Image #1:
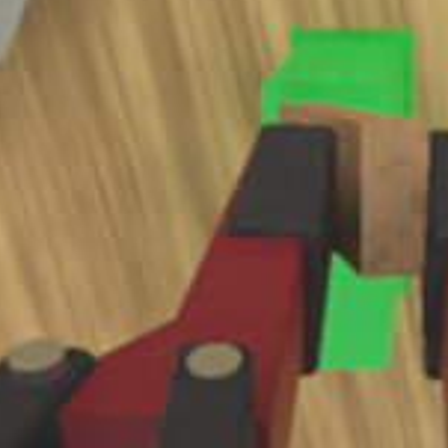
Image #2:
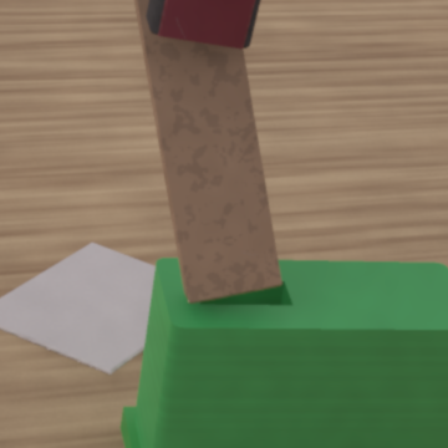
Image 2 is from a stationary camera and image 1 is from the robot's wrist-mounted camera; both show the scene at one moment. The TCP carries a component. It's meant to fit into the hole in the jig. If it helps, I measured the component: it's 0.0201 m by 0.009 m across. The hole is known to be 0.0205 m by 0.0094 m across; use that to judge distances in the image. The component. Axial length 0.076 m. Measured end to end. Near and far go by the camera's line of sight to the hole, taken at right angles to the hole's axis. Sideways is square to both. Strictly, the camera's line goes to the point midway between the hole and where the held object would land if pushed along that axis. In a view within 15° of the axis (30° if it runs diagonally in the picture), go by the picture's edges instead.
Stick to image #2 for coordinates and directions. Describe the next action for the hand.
Swing the component's back end 18 deg right and 16 deg to the near side, pivoting on its leading end. Shift the component 2.2 mm right and 5.6 mm to the far side. Then slide it straight in.
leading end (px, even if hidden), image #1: [299, 150]
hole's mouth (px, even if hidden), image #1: [325, 161]
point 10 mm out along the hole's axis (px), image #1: [317, 177]
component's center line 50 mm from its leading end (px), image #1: [352, 177]
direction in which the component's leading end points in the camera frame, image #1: [-0.27, -0.05, 0.96]
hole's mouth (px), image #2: [243, 292]
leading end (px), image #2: [233, 290]
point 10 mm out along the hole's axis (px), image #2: [249, 253]
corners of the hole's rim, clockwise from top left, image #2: [193, 280], [284, 281], [293, 305], [200, 304]
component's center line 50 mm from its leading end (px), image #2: [194, 61]
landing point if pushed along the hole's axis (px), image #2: [230, 304]
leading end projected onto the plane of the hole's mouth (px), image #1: [303, 144]
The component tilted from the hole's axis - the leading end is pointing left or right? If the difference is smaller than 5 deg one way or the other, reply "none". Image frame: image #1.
left
